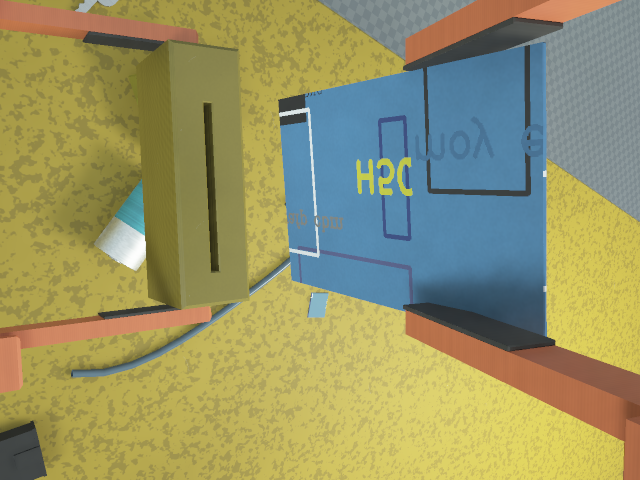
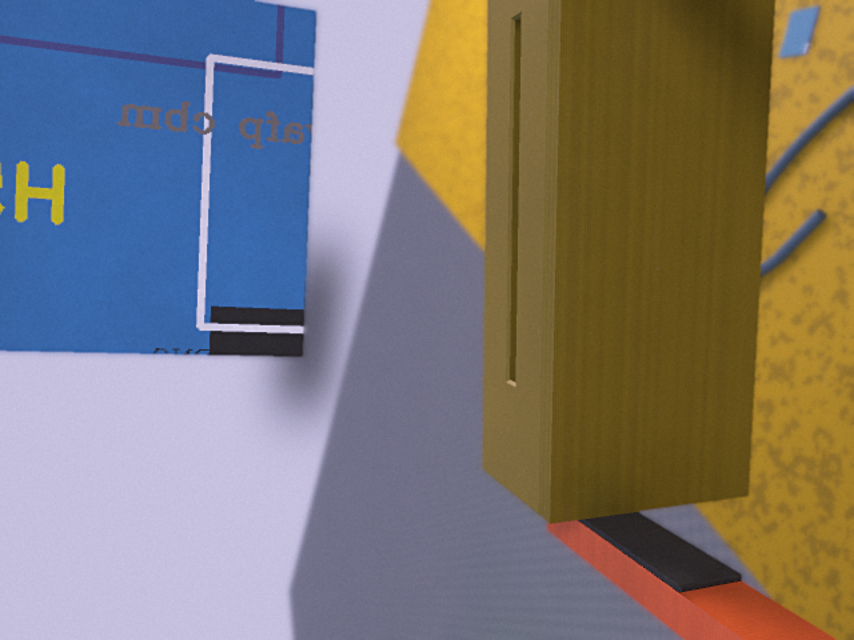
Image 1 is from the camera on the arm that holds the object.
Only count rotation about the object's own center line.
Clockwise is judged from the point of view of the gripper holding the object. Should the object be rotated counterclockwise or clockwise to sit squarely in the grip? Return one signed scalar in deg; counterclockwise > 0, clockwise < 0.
-5
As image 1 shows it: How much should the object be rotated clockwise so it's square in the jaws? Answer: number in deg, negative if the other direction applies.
5
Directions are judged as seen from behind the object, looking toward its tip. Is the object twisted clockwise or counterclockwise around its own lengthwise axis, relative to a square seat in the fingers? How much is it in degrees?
counterclockwise, 5 deg
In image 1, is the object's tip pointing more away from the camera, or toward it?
away
